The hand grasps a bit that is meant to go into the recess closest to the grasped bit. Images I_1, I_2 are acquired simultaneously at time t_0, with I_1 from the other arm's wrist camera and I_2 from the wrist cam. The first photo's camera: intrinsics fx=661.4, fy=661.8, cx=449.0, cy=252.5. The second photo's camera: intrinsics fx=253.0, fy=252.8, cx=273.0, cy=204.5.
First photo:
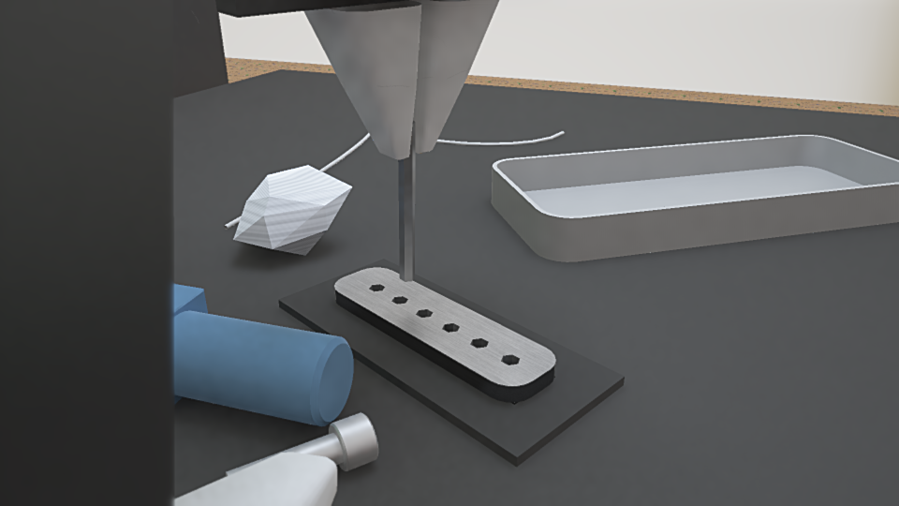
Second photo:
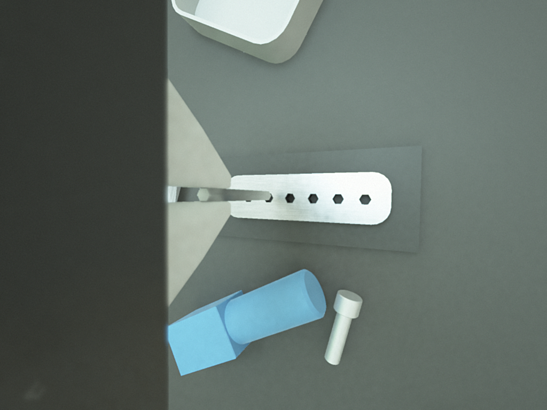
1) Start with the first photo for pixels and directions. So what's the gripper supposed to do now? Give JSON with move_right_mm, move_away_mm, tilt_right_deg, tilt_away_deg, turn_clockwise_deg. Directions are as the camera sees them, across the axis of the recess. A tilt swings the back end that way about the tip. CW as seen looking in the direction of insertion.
{"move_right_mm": -3.3, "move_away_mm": 1.9, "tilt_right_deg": -1, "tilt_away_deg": 3, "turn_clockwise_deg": 0}

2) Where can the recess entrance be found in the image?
[399, 300]

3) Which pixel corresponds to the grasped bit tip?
[407, 278]

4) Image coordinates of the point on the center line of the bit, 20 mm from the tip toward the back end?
[407, 234]

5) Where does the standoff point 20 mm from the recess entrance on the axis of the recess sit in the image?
[398, 256]

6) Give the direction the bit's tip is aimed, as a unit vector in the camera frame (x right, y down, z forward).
[-0.03, 0.88, 0.48]

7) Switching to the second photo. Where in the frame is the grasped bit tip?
[266, 195]

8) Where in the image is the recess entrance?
[268, 197]

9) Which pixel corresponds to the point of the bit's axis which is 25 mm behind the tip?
[249, 195]

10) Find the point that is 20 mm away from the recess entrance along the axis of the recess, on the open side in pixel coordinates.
[254, 197]

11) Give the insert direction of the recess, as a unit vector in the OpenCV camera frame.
[0.39, -0.01, 0.92]

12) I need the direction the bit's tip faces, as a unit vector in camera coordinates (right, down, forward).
[0.34, -0.03, 0.94]

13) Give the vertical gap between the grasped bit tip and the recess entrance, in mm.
10.8

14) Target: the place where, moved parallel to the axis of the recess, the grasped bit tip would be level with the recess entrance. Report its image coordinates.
[273, 195]

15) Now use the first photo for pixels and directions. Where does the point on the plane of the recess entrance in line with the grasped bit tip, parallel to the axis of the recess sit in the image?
[408, 302]
